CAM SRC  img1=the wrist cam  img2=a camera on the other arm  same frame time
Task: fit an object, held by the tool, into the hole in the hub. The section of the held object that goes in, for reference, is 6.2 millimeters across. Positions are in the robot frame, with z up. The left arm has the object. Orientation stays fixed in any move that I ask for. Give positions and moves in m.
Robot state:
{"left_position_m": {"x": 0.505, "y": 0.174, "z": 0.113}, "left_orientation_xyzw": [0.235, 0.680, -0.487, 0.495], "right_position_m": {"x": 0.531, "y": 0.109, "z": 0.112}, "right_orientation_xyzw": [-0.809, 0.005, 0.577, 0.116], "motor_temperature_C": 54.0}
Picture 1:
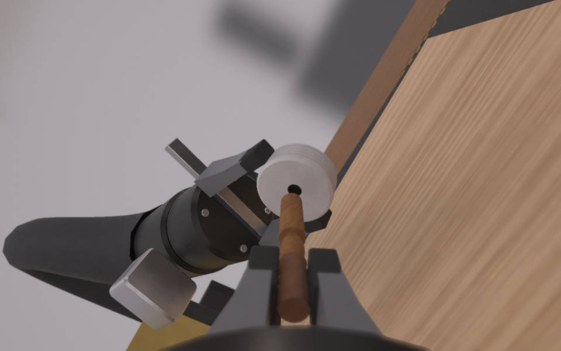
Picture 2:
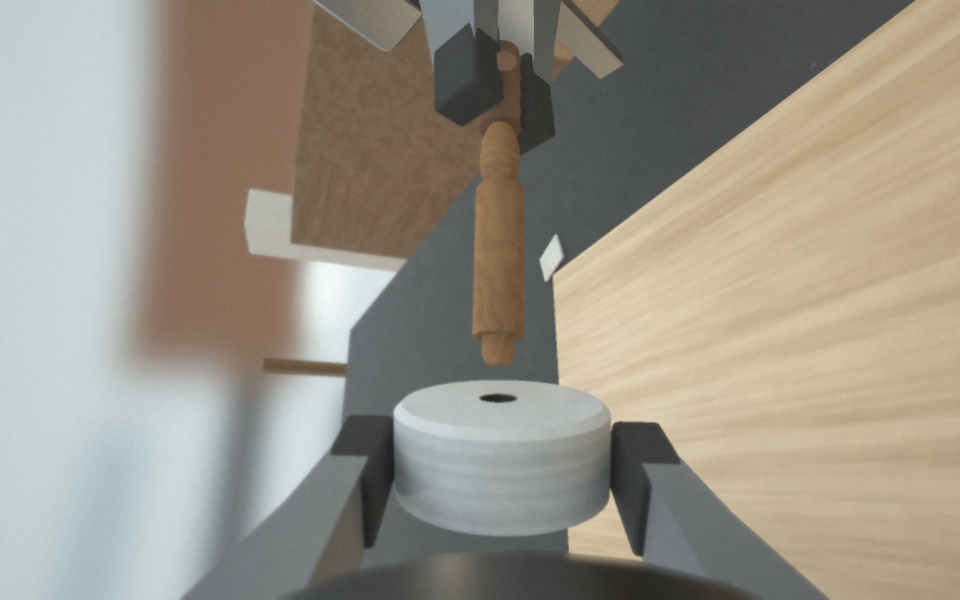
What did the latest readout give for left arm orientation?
[0.235, 0.680, -0.487, 0.495]

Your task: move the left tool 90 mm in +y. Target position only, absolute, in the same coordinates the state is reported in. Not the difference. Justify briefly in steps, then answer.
Now at {"x": 0.505, "y": 0.174, "z": 0.113}
Move by {"x": 0.000, "y": 0.090, "z": 0.000}
x: 0.505 + 0.000 = 0.505
y: 0.174 + 0.090 = 0.264
z: 0.113 + 0.000 = 0.113
Answer: {"x": 0.505, "y": 0.264, "z": 0.113}
